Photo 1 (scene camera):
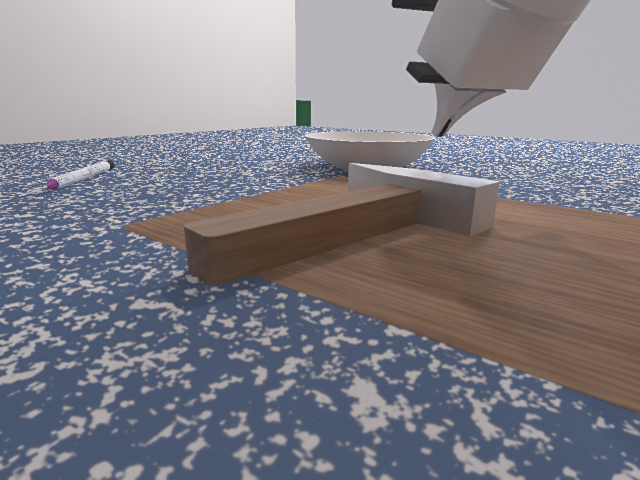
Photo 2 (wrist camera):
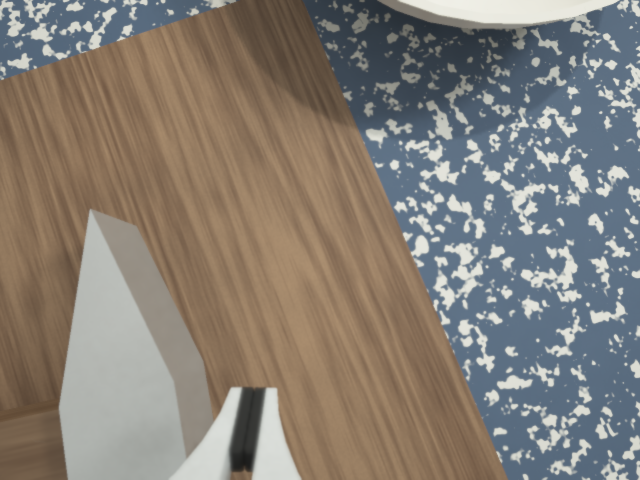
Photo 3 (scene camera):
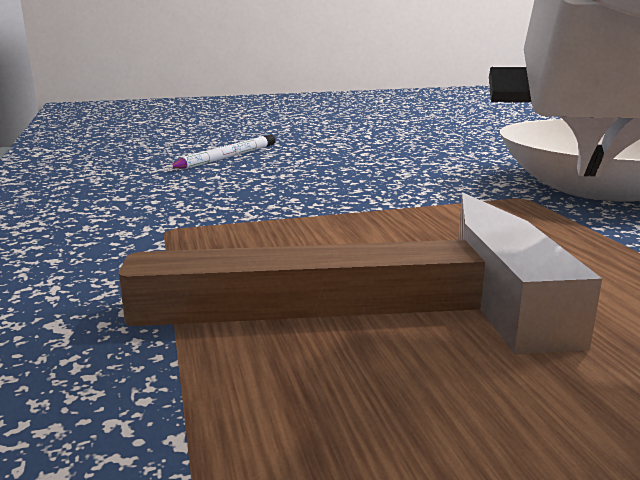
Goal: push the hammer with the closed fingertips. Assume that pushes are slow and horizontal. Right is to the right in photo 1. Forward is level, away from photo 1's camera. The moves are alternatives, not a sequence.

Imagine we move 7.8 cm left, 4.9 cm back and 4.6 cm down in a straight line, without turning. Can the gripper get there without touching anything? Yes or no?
No

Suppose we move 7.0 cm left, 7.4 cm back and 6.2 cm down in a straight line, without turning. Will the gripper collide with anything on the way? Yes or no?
Yes

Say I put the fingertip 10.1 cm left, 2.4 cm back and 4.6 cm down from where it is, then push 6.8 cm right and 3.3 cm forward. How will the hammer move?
It slides, and turns clockwise by about 40° (seen from above).

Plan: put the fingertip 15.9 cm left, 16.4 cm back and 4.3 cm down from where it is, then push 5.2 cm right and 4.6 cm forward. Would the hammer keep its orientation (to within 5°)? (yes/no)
yes

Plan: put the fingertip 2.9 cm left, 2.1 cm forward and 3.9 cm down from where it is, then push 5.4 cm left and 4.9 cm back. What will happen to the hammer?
It slides, and turns counterclockwise by about 45° (seen from above).

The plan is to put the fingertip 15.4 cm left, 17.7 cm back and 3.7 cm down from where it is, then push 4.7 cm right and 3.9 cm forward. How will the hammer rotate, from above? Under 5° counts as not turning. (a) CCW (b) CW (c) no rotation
c

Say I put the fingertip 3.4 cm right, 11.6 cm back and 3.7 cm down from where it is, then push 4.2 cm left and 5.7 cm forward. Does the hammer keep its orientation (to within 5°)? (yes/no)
yes

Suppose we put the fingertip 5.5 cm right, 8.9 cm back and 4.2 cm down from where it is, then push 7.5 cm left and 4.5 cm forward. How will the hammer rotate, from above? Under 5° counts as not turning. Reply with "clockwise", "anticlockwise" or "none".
none
